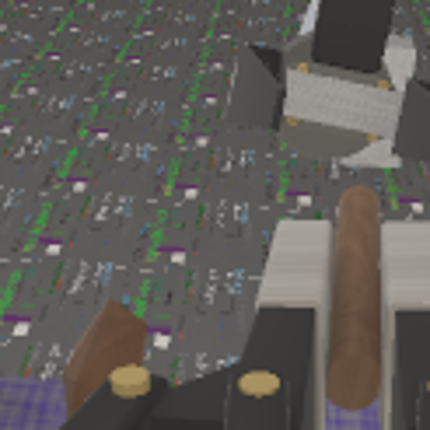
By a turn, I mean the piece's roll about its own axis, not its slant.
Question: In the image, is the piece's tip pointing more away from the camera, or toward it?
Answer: Away
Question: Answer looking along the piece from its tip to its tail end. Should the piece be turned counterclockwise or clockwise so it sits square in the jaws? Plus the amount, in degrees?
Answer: 8.3° clockwise
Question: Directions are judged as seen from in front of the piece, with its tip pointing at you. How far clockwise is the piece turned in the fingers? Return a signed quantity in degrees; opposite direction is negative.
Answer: -8.3
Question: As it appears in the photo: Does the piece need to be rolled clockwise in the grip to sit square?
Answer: No
